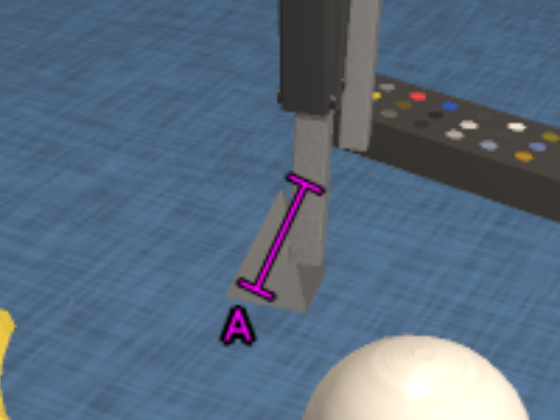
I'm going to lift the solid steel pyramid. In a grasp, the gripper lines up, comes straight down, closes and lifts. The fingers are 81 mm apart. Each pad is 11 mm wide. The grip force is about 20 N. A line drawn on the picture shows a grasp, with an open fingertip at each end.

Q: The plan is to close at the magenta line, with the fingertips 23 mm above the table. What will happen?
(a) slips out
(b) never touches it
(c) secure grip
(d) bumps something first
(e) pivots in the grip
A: c
